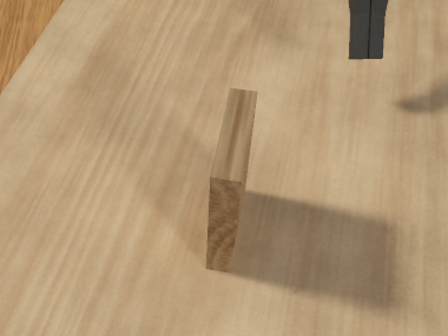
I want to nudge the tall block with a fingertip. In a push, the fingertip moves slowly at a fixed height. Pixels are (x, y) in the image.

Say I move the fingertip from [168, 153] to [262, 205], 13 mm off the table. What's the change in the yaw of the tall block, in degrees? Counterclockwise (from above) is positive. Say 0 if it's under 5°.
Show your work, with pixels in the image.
In the image, it goes mostly right.
The center of mass is at [230, 184]. Projected to the push's height, it's at [227, 211].
The push's line passes above the center of mass.
Pushing right, above the center of mass, turns it clockwise.
Answer: -58
